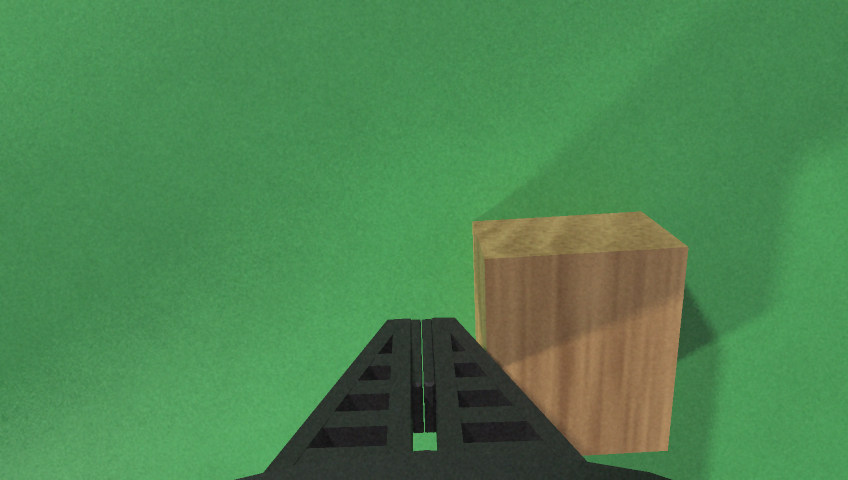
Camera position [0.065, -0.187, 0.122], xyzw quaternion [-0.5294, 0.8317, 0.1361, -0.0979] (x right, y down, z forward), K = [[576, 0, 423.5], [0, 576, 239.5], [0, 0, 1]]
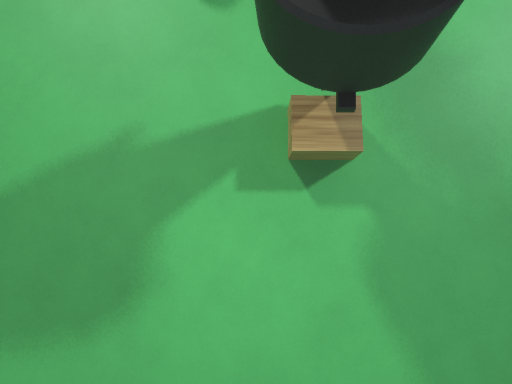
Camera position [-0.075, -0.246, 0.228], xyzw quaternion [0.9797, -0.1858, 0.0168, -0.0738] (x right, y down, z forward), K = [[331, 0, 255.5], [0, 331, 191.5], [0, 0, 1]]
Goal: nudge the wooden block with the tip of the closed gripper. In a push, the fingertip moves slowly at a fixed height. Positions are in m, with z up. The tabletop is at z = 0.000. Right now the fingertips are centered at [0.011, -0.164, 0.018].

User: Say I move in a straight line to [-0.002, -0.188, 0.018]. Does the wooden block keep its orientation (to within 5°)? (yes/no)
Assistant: yes

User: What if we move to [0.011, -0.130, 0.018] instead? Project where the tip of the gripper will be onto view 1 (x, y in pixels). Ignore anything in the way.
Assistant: [275, 402]

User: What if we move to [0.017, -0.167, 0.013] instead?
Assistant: [421, 301]
